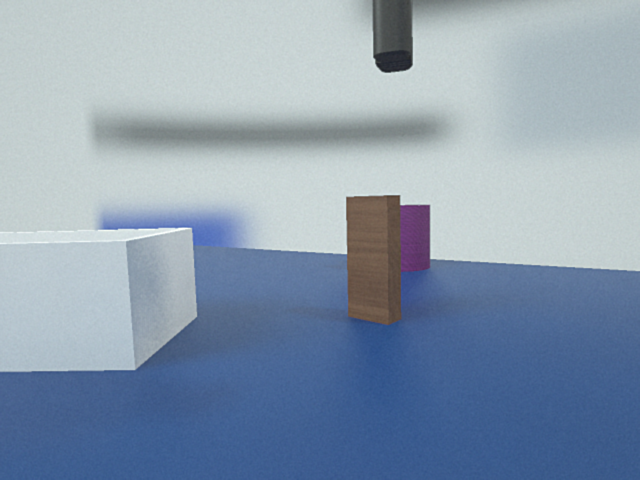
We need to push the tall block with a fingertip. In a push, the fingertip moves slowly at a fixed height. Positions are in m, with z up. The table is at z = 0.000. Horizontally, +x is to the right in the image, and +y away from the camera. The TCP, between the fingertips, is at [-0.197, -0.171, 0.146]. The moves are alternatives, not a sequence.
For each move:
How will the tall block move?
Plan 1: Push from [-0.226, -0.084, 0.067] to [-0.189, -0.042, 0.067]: It starts to tip over.
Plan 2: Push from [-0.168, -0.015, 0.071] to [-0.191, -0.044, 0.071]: It starts to tip over.
